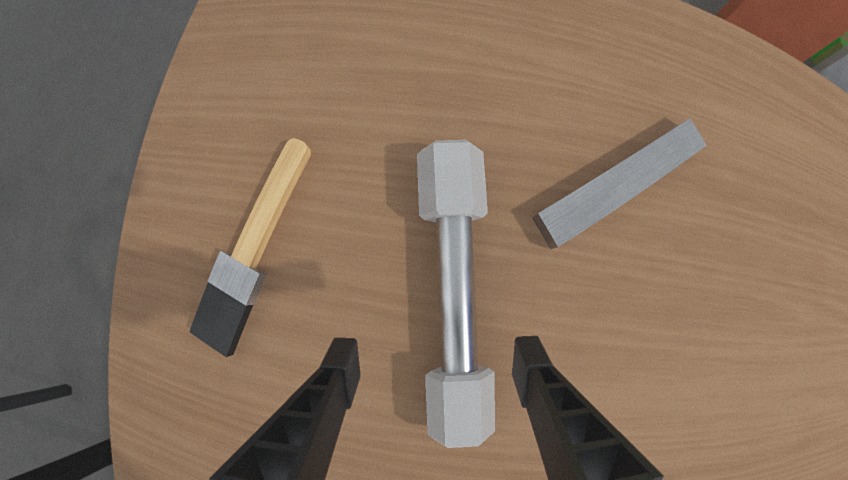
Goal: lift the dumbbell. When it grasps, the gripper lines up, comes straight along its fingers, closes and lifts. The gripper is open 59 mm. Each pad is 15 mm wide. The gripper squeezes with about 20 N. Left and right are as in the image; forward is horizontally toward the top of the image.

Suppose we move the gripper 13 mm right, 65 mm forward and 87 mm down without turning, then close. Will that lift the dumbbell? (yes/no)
no

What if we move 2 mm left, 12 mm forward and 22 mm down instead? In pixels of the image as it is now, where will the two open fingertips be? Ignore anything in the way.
(364, 322) and (499, 321)

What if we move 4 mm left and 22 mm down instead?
(359, 348) and (494, 348)

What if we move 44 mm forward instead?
(359, 243) and (512, 241)

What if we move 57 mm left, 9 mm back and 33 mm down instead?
(262, 355) and (378, 362)
